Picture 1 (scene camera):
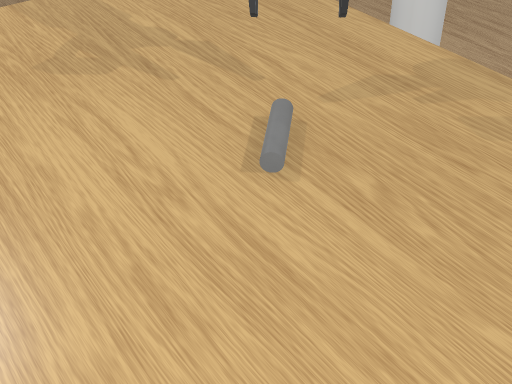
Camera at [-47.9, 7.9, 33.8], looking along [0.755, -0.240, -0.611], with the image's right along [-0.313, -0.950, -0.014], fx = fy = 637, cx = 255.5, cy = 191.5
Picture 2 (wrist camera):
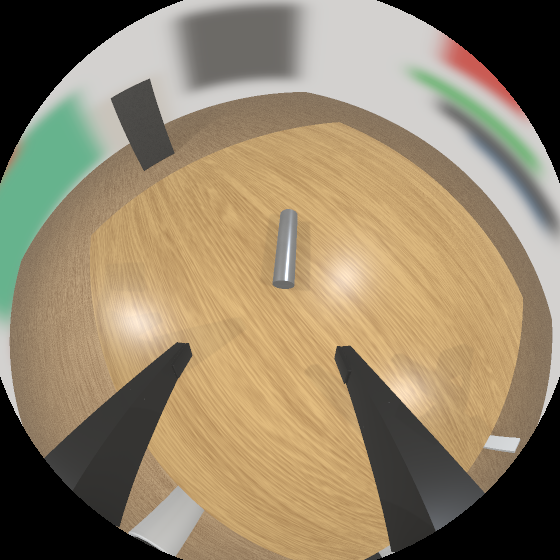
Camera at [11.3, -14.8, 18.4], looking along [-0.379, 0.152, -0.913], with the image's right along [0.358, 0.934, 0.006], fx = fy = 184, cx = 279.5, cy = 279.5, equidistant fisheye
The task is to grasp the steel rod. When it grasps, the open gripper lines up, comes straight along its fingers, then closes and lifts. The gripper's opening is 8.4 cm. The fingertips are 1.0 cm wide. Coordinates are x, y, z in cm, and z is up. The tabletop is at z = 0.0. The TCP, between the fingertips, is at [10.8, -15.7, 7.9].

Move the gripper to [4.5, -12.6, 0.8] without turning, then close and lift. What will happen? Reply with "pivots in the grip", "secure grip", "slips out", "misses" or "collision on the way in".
slips out
